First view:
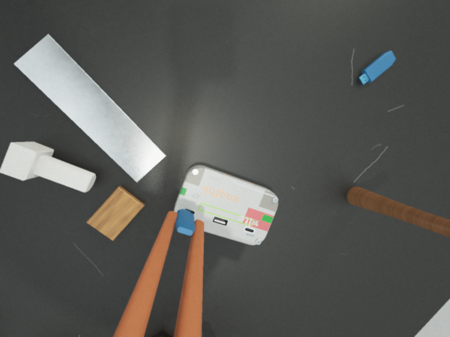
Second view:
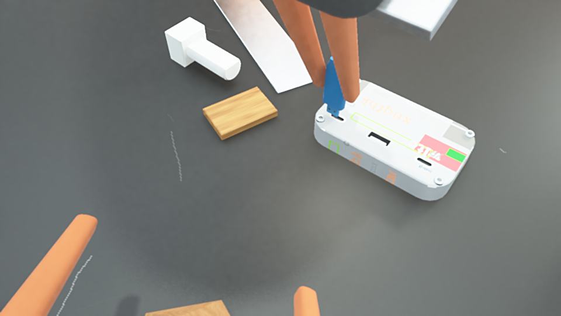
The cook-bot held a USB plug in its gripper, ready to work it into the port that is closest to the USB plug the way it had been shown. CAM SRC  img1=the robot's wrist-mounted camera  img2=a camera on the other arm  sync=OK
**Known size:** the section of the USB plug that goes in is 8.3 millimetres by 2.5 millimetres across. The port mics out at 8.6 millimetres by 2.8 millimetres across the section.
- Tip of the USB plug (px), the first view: (185, 211)
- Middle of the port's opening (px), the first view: (189, 211)
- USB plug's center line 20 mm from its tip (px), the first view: (185, 220)
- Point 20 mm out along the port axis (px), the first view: (189, 220)
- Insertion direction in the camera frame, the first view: [-0.16, -0.14, 0.98]
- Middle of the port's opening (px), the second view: (337, 117)
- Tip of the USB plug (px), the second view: (332, 113)
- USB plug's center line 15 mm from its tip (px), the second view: (335, 94)
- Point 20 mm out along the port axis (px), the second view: (341, 91)
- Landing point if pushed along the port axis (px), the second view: (332, 115)
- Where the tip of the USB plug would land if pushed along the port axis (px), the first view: (185, 210)
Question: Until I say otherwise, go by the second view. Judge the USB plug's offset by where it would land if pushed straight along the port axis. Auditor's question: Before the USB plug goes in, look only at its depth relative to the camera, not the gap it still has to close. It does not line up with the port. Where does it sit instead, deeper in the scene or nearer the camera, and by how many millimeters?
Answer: Deeper in the scene, 1.3 mm
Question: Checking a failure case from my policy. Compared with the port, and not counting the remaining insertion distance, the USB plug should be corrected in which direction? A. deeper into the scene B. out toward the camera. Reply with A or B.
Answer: B
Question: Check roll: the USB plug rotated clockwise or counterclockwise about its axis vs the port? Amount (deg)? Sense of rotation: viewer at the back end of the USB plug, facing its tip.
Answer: 1° clockwise
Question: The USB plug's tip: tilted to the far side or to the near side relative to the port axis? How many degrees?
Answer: 0°
